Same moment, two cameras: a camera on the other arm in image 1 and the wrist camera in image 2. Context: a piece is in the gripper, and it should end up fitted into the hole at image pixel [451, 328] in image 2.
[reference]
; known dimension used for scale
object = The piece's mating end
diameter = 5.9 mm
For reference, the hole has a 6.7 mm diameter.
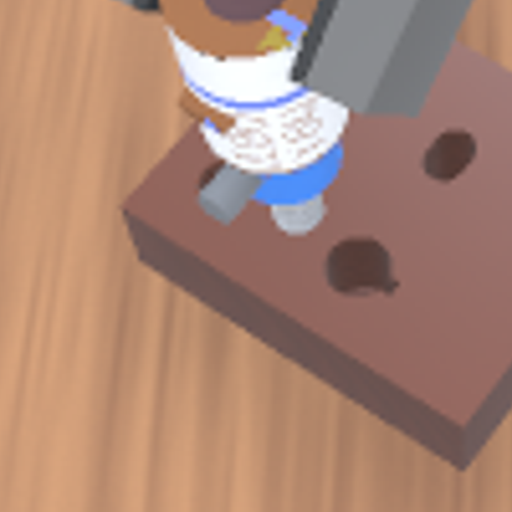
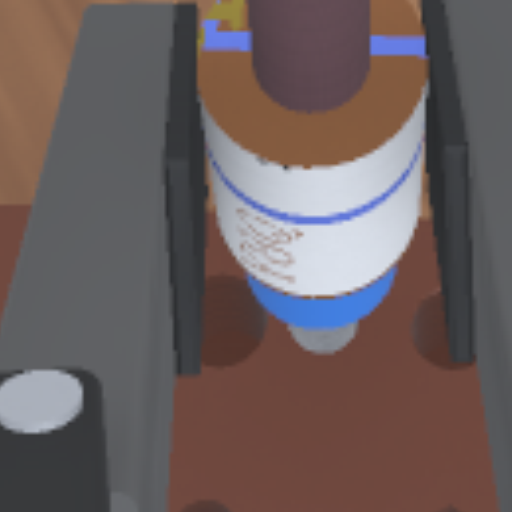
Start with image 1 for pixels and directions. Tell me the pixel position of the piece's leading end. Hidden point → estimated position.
[298, 211]

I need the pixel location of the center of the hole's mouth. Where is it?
[225, 184]

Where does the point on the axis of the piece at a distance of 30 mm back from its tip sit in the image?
[265, 69]

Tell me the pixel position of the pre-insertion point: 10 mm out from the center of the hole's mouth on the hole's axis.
[215, 139]

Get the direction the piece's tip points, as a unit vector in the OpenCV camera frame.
[0.03, 0.46, 0.89]

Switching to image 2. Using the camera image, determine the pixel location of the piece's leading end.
[323, 319]

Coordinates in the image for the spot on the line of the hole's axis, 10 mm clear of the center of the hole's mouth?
[452, 281]

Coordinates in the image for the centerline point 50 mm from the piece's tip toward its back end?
[309, 16]

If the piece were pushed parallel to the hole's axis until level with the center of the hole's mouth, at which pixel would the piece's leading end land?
[324, 332]

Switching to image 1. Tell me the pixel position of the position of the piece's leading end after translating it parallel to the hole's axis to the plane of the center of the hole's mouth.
[301, 224]

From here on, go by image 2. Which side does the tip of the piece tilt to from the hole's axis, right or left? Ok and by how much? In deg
Left, 0.6°

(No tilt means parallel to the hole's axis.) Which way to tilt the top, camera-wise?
Toward the camera.

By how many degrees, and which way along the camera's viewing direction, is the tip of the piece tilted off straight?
1.7° toward the camera

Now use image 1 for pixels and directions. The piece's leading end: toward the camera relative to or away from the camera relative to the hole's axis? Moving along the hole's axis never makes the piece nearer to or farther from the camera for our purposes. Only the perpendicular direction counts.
Toward

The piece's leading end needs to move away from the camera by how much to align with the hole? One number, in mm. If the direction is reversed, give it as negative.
7.5
